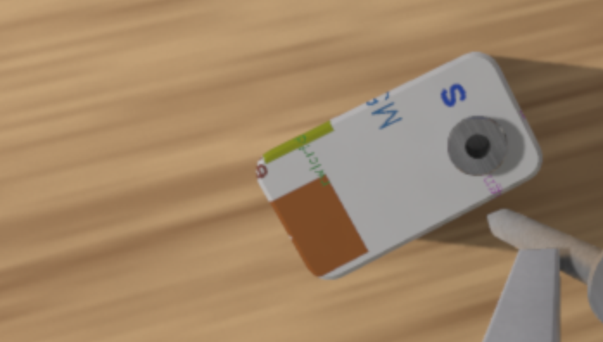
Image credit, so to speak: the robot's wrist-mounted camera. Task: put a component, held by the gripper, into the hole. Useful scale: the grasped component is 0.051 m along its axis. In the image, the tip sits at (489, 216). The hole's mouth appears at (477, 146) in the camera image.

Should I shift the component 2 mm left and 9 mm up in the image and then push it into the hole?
Not yet. Swing the component's tail end 18° left, pivoting on its tip. Then make that move, and push it straight in.
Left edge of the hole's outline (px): (464, 146)
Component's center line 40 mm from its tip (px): (589, 264)
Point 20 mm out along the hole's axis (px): (479, 158)
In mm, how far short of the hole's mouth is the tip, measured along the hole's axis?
Unclear when looking along the axis: about 19 to 37 mm. A look from the side would settle it.
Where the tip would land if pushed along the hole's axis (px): (485, 185)
